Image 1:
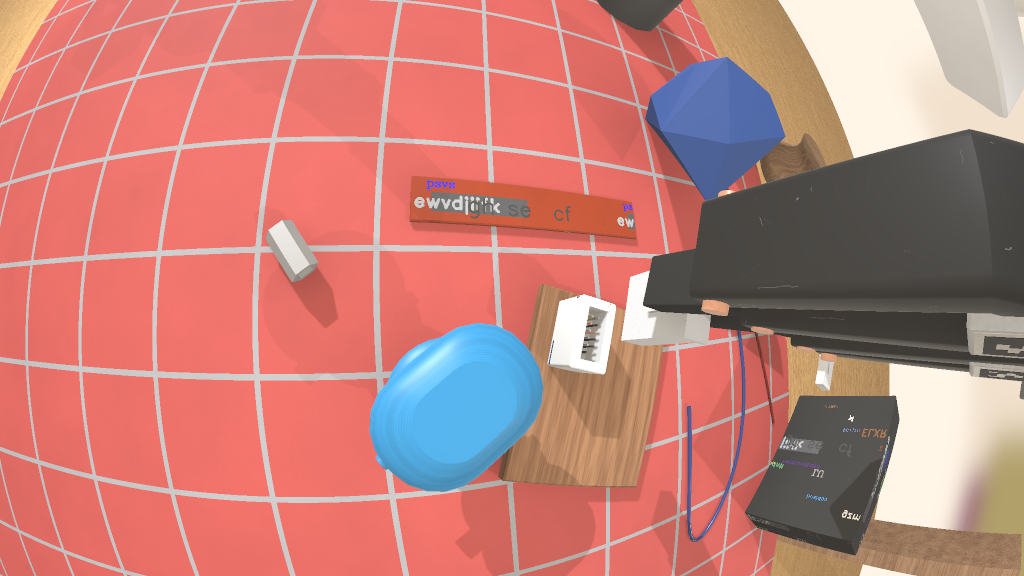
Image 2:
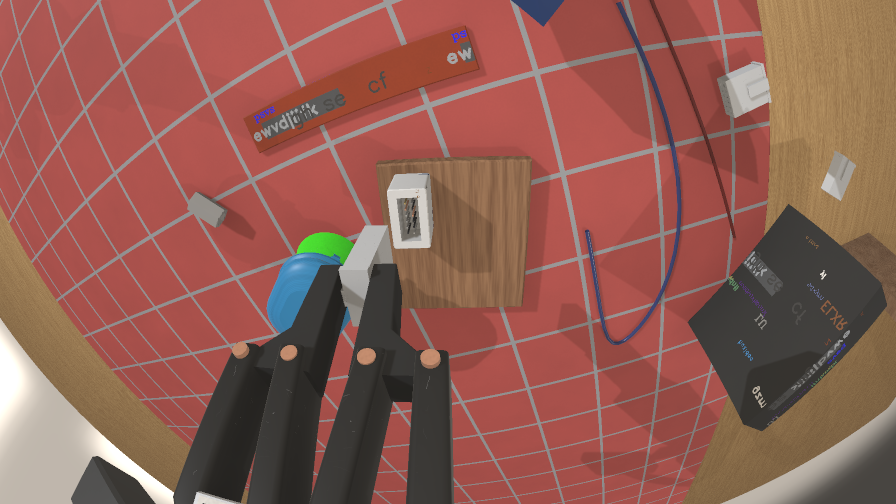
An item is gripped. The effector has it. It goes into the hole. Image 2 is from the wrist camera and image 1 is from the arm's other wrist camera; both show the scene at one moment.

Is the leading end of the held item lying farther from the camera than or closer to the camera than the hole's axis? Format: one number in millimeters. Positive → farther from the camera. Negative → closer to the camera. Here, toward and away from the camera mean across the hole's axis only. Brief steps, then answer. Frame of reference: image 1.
Image 1: leading end at [635, 311], hole at [594, 334]
Image 2: leading end at [380, 250], hole at [409, 220]
Let g be the gap along the axis, d the offset away from image 1's camera, and s the offset downward in image 1
s ≈ -6.4 mm
In image 1 it looks 14.1 mm out along the axis: 0.54 g + 0.84 d + 0.03 s = 14.1
In image 2 it looks 13.4 mm out along the axis: 0.46 g - 0.55 d + 0.69 s = 13.4
Solving: g = 33.4 mm, d = -4.5 mm
So: -4.5

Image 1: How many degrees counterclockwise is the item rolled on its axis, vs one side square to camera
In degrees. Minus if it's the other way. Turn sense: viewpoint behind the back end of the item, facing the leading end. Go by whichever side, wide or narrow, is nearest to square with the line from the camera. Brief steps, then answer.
Across its leading end, its midline runs from [631, 343] to [639, 280]
Square to the camera, that would run from [641, 343] to [629, 279]
So it's rolled about 23° clockwise
So: -23

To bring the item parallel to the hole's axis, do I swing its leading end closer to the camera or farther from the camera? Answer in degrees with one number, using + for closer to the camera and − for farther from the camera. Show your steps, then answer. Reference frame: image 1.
Leading end at [635, 311]
10 mm back along its center line: [655, 307]
If it were straight, that would be at [656, 307]
The difference has a component of 1.0 px closer to the camera
At about 2.39 px/mm, that's 1.0 / 2.39 = 0.4 mm
Its back end leans asin(0.4 / 10) = 2° that way, so its leading end points farther from the camera
So: 2
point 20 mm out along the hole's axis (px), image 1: [624, 331]
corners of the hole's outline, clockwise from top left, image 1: [589, 305], [608, 311], [599, 363], [580, 358]
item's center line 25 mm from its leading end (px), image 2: [363, 291]
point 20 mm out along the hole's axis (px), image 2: [403, 242]
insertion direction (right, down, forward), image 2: [0.04, -0.54, 0.84]
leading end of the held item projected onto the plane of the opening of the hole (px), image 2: [394, 211]
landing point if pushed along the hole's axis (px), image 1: [583, 320]

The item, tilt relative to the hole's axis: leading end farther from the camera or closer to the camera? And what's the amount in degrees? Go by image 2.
closer, 1 degree
